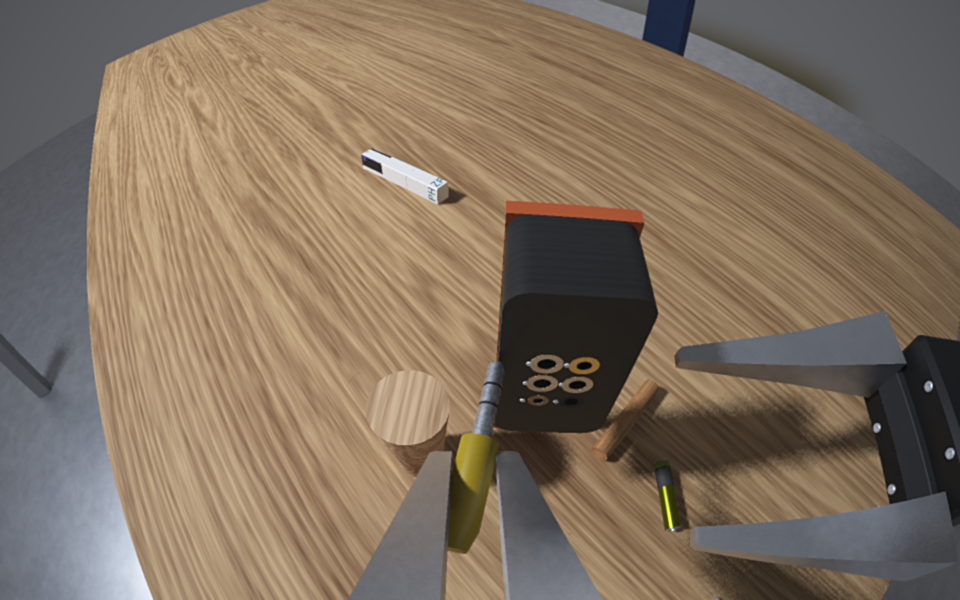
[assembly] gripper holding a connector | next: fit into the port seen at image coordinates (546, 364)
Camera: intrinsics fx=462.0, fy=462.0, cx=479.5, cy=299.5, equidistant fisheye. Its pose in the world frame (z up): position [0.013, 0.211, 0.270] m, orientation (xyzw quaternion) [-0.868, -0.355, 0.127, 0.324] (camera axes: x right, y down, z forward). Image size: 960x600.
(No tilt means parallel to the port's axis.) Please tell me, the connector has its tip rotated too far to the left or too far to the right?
Too far to the right.
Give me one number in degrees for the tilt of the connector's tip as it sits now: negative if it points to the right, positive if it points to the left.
-8°
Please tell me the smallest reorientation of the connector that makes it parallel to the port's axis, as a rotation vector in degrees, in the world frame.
[0, 0, 8]
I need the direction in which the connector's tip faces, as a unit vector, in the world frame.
[-0.53, 0.85, 0.00]
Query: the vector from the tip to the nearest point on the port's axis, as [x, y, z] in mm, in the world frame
[13.2, 11.4, -0.2]
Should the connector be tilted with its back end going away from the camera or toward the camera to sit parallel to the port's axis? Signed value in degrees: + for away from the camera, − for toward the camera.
1
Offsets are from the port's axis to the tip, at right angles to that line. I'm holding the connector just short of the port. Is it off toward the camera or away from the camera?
It's off toward the camera.
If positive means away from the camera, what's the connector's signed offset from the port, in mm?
-1.6 mm
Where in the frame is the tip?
(497, 364)
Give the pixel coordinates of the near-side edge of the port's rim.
(547, 358)
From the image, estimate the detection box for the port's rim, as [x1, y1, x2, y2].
[537, 358, 556, 369]
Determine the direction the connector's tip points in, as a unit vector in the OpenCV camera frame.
[0.21, -0.74, 0.64]
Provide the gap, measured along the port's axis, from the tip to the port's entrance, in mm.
1.5 mm
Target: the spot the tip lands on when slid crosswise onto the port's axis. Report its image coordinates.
(546, 367)
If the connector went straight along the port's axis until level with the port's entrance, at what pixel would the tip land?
(497, 361)
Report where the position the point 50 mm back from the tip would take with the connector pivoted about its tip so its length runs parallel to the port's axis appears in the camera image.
(490, 503)
